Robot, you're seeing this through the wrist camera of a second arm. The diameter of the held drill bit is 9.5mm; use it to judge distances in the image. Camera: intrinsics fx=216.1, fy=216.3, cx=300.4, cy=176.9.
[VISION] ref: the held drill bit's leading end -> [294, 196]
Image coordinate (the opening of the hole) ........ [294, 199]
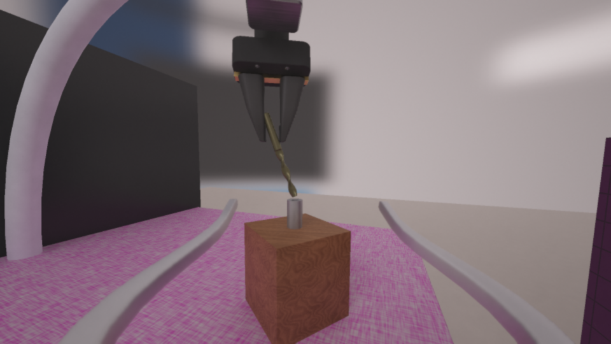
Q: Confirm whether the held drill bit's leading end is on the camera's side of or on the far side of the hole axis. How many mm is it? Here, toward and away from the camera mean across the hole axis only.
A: Can't tell exactly from this view: probably between 16.0 mm to the camera's side and 11.0 mm to the far side. I'd look again from closer, or from another side.
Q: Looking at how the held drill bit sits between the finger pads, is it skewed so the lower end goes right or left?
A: right
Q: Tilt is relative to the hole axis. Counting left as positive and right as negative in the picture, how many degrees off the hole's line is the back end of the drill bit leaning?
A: 20°
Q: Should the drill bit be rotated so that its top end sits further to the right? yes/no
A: yes
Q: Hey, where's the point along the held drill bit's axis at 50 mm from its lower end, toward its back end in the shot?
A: [280, 157]
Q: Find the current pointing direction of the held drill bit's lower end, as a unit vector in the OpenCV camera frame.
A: [0.34, 0.94, -0.03]
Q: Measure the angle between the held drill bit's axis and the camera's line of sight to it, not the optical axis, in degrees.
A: 87°
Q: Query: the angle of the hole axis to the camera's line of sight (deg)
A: 79°
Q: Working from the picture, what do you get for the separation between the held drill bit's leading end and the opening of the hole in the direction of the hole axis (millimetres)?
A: 3.8 mm
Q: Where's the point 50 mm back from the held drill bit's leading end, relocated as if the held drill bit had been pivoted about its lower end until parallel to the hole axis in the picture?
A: [294, 154]
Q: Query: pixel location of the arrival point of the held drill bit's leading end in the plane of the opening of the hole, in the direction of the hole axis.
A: [294, 199]
